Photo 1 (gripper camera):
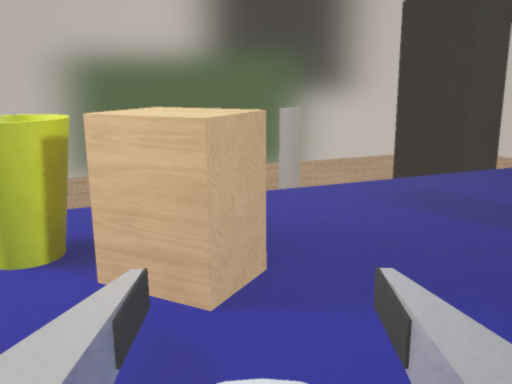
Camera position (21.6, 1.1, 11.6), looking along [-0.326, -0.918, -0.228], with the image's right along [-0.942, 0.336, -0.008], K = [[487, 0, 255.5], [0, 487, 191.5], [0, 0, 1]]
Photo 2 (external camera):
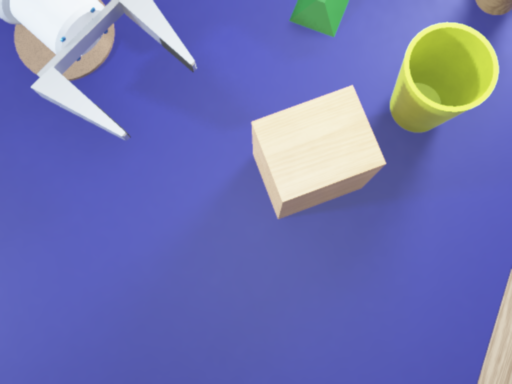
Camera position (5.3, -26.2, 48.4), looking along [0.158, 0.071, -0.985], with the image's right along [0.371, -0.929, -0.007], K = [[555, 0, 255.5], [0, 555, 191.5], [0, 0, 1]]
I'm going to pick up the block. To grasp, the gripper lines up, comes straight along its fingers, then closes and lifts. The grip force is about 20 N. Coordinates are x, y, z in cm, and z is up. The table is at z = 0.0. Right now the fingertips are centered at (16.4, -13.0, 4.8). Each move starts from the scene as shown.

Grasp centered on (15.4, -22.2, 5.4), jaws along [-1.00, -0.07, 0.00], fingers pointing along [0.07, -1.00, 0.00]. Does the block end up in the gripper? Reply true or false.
false

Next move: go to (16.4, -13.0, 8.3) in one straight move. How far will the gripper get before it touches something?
All the way
